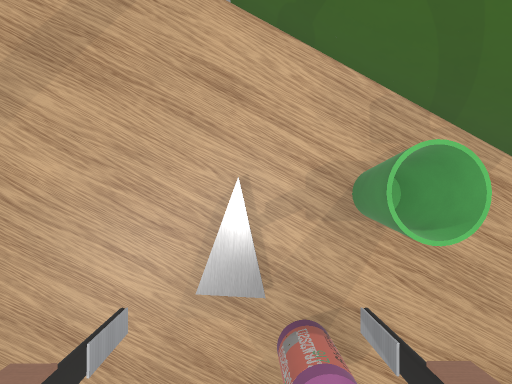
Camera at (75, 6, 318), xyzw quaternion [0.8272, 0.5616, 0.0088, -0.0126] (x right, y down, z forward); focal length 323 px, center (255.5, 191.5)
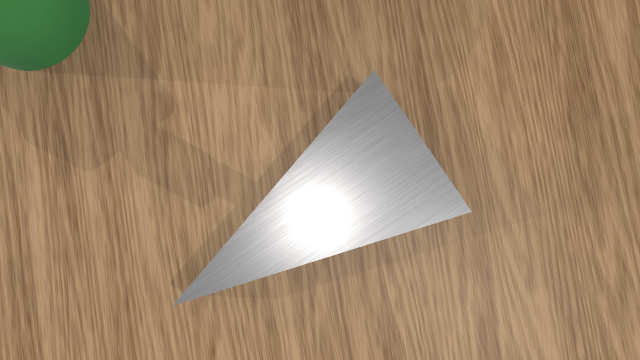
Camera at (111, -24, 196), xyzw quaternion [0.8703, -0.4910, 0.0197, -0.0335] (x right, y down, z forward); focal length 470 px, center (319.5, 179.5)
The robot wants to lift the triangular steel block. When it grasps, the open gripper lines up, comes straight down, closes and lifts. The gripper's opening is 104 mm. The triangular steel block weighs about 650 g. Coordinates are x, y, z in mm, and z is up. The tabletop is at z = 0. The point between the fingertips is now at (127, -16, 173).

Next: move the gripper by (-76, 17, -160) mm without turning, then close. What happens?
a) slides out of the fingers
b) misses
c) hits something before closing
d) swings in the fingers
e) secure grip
a

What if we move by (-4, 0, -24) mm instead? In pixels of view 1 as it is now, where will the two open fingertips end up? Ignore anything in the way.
(142, 296) and (342, 296)

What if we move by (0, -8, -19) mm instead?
(127, 311) and (333, 311)
